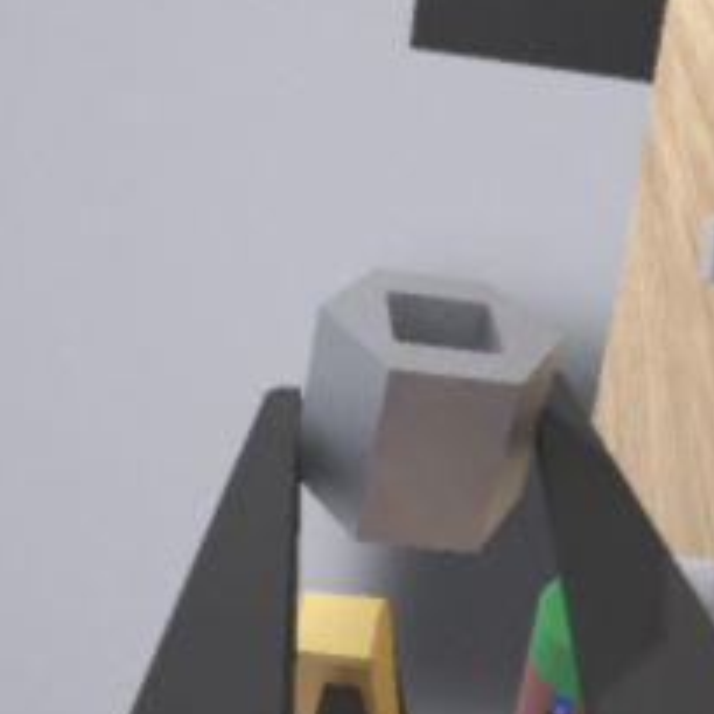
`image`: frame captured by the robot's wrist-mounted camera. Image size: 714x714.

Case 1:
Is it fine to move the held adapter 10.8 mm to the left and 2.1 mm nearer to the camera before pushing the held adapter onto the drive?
Not yet. Tilt the held adapter's tail end 13.1° to the left and 7.6° nearer to the camera, pivoting on its leading end. Roll it 12.8° clockwise, as seen from its tail end. Then make that move, and slide it straight on.
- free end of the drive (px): [336, 624]
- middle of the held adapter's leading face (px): [406, 486]
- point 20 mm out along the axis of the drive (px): [324, 524]
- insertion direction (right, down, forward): [0.00, 0.88, 0.47]
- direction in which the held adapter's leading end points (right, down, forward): [-0.20, 0.93, 0.32]
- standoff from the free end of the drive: 23.7 mm
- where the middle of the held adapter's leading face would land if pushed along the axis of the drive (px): [413, 607]
